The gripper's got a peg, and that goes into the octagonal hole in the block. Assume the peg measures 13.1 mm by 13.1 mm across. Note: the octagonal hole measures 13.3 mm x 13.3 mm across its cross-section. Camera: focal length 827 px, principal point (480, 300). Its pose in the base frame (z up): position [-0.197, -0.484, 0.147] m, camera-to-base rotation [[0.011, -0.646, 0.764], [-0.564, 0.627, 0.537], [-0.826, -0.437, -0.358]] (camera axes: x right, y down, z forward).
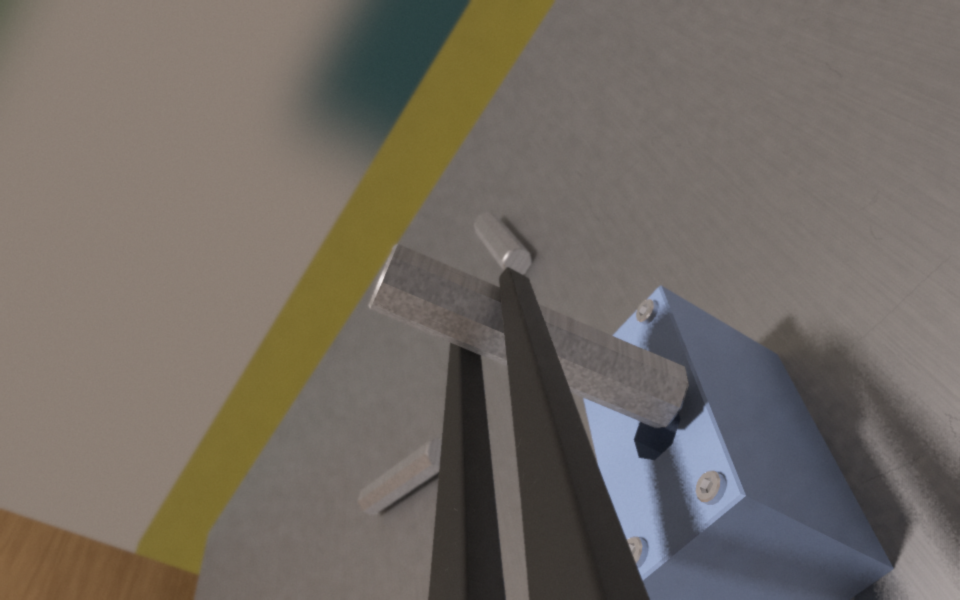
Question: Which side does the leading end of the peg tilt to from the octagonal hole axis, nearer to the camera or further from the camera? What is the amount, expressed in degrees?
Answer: 14 degrees nearer

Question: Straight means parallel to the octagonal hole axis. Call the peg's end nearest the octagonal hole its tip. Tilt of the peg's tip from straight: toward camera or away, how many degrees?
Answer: Toward, 14°

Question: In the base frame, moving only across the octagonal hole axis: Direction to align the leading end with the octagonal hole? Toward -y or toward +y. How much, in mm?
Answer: 8.7 mm +y

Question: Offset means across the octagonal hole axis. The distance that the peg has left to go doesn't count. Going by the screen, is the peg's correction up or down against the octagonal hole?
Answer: The correction is down on the screen.

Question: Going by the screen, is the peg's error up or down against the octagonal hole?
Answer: The error is up on the screen.

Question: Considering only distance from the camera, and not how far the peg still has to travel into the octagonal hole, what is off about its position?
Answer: It is too close to the camera

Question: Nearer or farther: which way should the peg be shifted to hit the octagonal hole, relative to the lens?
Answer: Farther

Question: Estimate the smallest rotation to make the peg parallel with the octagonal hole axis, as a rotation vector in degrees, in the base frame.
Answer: [12, -8, 0]

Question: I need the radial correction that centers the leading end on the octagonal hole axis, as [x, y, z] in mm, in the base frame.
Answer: [-0.6, 8.7, 0.0]
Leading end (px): (672, 398)
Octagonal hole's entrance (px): (656, 429)
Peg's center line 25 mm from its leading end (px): (563, 352)
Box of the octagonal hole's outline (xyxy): [634, 400, 679, 459]
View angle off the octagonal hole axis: 54 degrees
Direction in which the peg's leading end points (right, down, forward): [0.91, 0.39, 0.12]
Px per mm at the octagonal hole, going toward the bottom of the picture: 4.7
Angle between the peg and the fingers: 100 degrees
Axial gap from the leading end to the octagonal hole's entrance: 3.3 mm
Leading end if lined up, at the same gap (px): (644, 423)
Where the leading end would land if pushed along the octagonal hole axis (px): (684, 404)
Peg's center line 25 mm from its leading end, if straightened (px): (577, 348)
